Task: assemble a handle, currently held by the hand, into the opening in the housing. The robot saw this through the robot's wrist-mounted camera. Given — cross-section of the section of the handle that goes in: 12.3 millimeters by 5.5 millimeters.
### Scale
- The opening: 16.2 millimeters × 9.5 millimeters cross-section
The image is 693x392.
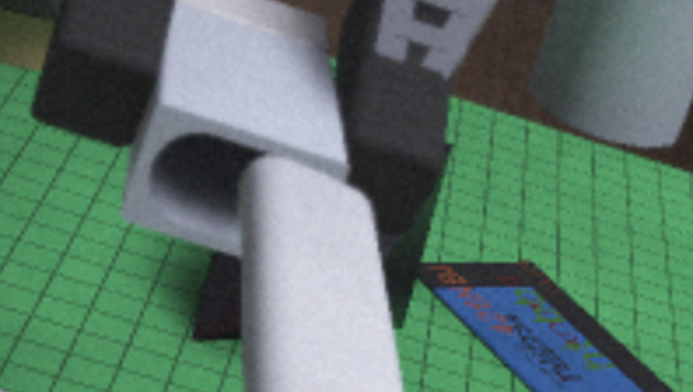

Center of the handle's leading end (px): x=304, y=185
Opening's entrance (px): x=234, y=192
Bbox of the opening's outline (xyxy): [149, 132, 318, 250]
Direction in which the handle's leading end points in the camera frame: [-0.11, -0.44, 0.89]
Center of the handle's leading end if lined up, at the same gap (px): x=234, y=223
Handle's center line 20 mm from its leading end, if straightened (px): x=313, y=270
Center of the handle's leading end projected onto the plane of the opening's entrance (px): x=301, y=155

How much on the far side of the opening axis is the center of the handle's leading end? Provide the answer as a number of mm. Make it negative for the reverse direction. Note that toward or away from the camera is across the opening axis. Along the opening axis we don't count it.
-3.4

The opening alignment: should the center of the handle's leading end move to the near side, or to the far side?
Far side

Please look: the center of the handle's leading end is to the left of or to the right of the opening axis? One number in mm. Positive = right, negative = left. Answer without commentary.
6.4

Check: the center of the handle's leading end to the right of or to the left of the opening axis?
Right

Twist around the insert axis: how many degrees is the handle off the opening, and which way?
6.0°, clockwise
